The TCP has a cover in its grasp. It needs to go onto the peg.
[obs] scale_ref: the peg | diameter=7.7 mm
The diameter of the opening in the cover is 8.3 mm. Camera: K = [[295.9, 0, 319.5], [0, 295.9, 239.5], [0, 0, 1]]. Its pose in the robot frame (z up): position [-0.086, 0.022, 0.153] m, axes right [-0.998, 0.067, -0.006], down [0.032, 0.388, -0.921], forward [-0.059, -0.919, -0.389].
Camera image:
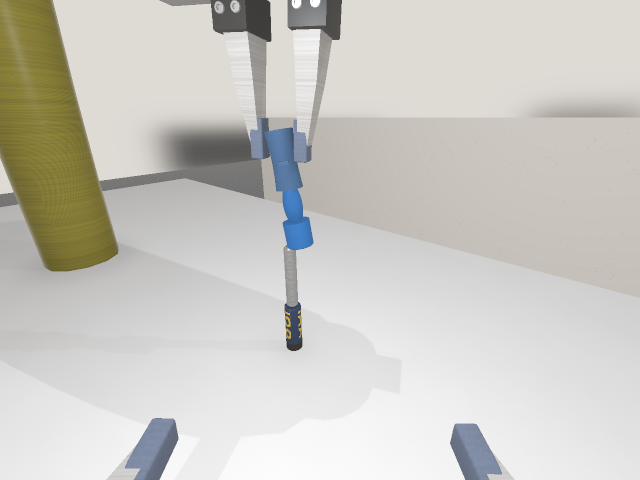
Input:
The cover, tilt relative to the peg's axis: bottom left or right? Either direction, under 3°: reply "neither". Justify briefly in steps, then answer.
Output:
Bottom at (300, 244)
50 mm back along its center line: (284, 161)
If it were straight, that would be at (297, 160)
The difference has a component of 13.3 px left
At about 1.84 px/mm, that's 13.3 / 1.84 = 7.2 mm
Its top leans asin(7.2 / 50) = 8° that way, so its bottom points right
Answer: right

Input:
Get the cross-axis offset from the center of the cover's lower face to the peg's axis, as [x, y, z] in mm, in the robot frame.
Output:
[6.9, -2.5, 0.0]

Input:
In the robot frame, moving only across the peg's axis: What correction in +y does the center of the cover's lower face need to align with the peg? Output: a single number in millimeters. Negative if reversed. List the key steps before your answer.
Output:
Move right ≈ -6.8 mm, along [-1.00, -0.03, 0.00]
Move away from the camera ≈ 2.7 mm, along [0.03, -1.00, 0.00]
y: -6.8 × -0.03 + 2.7 × -1.0 = -2.5 mm
Answer: -2.5

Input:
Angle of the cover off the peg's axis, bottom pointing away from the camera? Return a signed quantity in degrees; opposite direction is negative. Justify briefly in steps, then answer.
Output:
If it were straight, the cover would be seen about 66° from end-on
It's seen about 71° from end-on
Its top leans 71 - 66 = 5° away from the camera, so its bottom points towards the camera
Answer: -5

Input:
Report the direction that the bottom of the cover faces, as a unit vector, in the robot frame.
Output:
[-0.15, 0.07, -0.99]

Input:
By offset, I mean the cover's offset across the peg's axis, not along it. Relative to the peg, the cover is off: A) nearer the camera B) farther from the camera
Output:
A

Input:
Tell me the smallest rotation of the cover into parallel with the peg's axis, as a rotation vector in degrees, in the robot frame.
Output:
[-4, -8, 0]

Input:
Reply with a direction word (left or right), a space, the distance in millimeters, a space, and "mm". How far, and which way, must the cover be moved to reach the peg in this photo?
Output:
left 6.8 mm

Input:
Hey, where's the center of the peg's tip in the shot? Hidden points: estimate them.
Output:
(289, 245)

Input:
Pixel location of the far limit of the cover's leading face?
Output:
(300, 240)

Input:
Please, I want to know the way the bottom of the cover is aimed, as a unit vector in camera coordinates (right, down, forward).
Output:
[0.16, 0.93, 0.32]

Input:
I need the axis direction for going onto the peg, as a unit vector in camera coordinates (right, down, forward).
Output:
[0.01, 0.92, 0.39]

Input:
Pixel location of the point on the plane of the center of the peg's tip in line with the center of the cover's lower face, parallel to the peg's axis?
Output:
(300, 247)
